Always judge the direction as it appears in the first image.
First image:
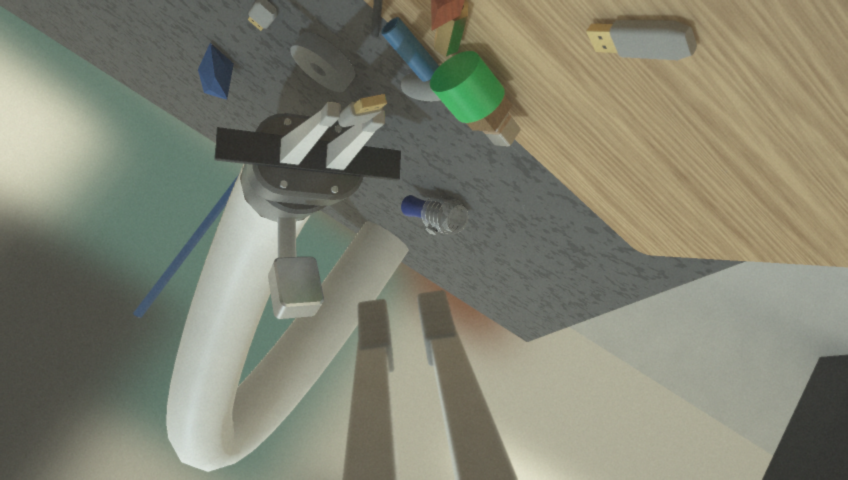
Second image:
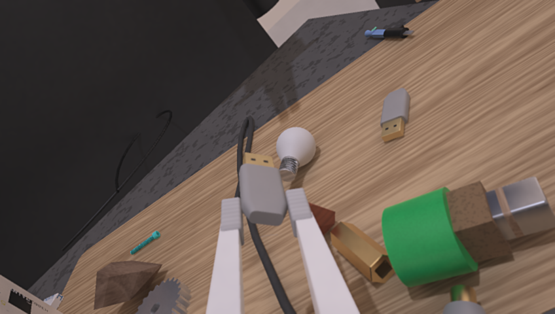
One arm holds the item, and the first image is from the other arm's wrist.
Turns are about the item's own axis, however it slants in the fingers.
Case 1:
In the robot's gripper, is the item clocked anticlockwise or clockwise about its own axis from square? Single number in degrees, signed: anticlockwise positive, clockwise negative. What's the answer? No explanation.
19
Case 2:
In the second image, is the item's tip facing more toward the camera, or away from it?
Away
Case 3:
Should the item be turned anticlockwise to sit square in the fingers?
No
